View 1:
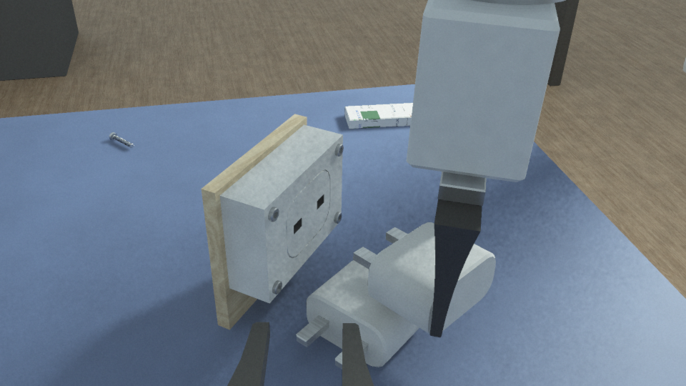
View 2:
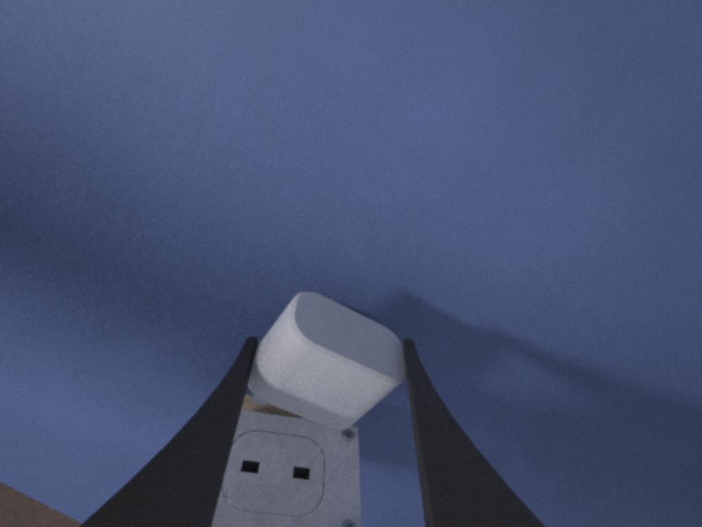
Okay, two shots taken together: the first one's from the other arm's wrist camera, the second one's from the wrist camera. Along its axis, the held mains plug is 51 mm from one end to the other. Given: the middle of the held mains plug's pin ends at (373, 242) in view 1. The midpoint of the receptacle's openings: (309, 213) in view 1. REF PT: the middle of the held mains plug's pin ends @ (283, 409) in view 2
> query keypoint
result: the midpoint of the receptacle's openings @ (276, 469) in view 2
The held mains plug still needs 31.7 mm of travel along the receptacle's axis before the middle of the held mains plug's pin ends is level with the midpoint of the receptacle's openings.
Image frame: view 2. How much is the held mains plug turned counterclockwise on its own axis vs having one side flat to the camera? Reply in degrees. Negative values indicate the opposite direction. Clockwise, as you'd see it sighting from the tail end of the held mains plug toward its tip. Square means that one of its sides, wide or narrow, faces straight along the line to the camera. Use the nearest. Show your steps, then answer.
Across its tip, its midline runs from (250, 396) to (314, 420)
Square to the camera, that would run from (258, 383) to (308, 435)
So it's rolled about 29° counterclockwise
=> 29
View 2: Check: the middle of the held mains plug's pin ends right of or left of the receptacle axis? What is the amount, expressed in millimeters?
4.2 mm left
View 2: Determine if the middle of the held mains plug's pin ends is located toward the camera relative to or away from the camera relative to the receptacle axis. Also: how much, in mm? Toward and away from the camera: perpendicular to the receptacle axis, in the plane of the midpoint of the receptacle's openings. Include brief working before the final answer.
View 2: tip at (283, 409), receptacle at (276, 469)
View 1: tip at (373, 242), receptacle at (309, 213)
Let g be the gap along the axis, d the offset away from view 2's camera, and s the offset to the right in view 2
s ≈ -4.2 mm
In view 2 it looks 21.0 mm out along the axis: 0.46 g + 0.89 d + 0.02 s = 21.0
In view 1 it looks 32.1 mm out along the axis: 0.92 g + 0.21 d - 0.34 s = 32.1
Solving: g = 31.7 mm, d = 7.3 mm
=> 7.3 mm away
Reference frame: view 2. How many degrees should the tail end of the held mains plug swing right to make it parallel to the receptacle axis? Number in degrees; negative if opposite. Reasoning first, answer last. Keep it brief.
Tip at (283, 409)
50 mm back along its center line: (351, 335)
If it were straight, that would be at (308, 319)
The difference has a component of 46.8 px right
At about 3.01 px/mm, that's 46.8 / 3.01 = 15.5 mm
Its tail end leans asin(15.5 / 50) = 18° that way, so its tip points left
=> -18
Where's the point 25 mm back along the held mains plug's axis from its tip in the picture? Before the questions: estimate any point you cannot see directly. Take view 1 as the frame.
(416, 266)
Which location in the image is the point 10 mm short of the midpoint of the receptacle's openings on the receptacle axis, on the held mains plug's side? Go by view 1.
(328, 219)
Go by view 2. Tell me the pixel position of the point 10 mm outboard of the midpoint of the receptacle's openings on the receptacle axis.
(279, 457)
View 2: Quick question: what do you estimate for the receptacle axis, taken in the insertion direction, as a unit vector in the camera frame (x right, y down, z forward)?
[-0.26, 0.80, 0.55]
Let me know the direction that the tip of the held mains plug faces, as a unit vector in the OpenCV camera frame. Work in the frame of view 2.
[-0.55, 0.68, 0.49]
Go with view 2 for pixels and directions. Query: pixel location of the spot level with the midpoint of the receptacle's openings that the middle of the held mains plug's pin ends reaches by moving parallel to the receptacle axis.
(271, 451)
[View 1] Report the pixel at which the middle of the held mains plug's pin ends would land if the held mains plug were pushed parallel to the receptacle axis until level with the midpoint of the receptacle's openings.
(312, 223)
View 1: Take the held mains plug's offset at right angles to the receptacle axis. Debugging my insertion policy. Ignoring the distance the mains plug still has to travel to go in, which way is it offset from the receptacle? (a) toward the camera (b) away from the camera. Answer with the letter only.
b
